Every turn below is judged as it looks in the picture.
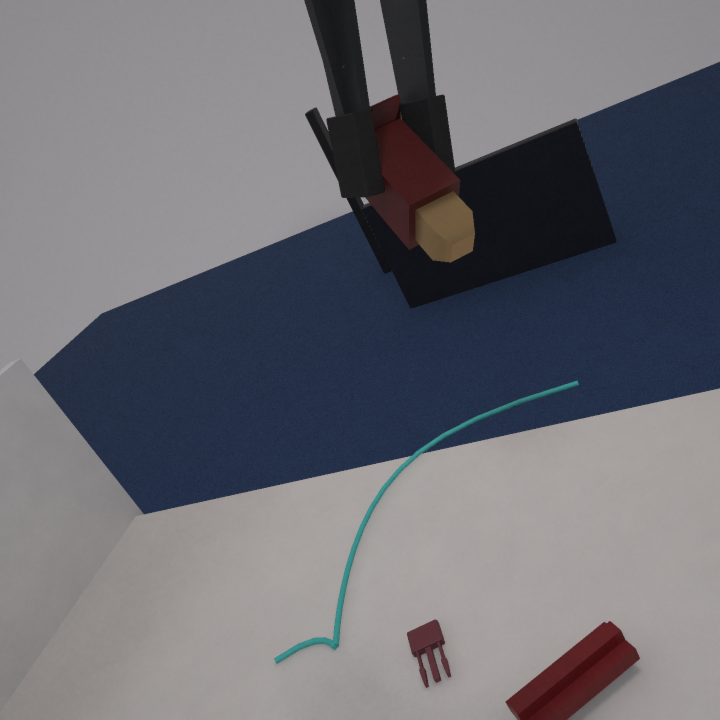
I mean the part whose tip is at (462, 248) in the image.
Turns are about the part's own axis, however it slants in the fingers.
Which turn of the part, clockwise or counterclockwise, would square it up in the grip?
clockwise
